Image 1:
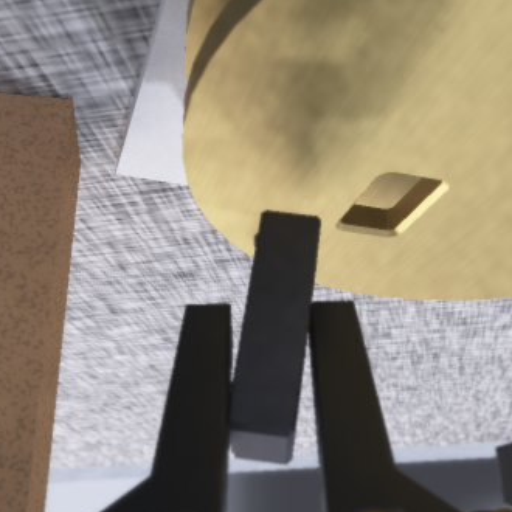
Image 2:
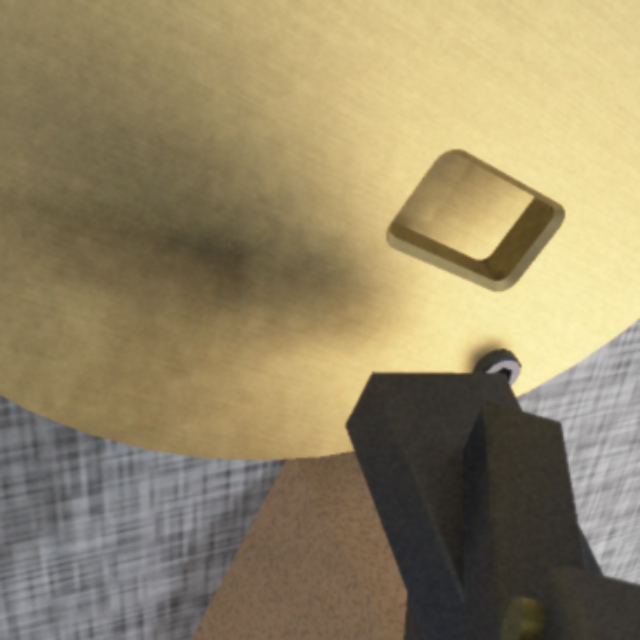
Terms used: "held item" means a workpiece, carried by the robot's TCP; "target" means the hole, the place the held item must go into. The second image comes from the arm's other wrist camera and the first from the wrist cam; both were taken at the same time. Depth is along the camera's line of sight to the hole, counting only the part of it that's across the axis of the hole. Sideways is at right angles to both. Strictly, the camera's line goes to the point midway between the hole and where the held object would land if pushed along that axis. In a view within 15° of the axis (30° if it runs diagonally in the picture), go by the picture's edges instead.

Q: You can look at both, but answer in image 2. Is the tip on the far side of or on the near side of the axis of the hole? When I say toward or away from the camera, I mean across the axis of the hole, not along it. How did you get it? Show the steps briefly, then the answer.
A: Image 2: tip at (423, 394), hole at (479, 225)
Image 1: tip at (290, 237), hole at (389, 207)
Let g be the gap along the axis, d the offset away from image 2's camera, and s the offset to the right in image 2
s ≈ -17.2 mm
In image 2 it looks 10.9 mm out along the axis: 0.7 g + 0.71 d + 0.07 s = 10.9
In image 1 it looks -17.1 mm across the axis (right is positive): -0.8 d + 0.61 s = -17.1
Solving: g = 8.9 mm, d = 8.3 mm
=> Far side
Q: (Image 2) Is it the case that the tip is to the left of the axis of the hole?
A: Yes
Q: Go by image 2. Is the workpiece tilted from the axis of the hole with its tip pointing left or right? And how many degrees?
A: 9° right
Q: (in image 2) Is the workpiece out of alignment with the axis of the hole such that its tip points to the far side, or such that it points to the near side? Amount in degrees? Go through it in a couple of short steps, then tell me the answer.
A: If it were straight, the workpiece would be seen about 50° from end-on
It's seen about 55° from end-on
Its back end leans 55 - 50 = 5° to the far side, so its tip points to the near side
=> 5° to the near side
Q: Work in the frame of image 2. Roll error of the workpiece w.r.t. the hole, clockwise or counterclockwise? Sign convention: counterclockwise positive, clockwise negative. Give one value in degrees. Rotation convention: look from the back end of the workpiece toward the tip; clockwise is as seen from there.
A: 19
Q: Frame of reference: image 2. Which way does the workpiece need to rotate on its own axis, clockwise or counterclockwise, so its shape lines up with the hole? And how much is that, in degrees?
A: 19° clockwise
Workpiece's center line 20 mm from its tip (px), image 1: (275, 346)
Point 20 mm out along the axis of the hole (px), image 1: (399, 308)
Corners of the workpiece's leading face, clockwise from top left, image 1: (266, 209), (317, 215), (312, 263), (267, 258)
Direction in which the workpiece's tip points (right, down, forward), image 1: [0.13, -0.87, 0.47]
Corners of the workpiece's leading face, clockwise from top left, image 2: (372, 370), (496, 371), (469, 415), (348, 417)
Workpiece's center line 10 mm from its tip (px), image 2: (452, 459)
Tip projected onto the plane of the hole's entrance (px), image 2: (394, 349)
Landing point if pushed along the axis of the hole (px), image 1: (289, 194)
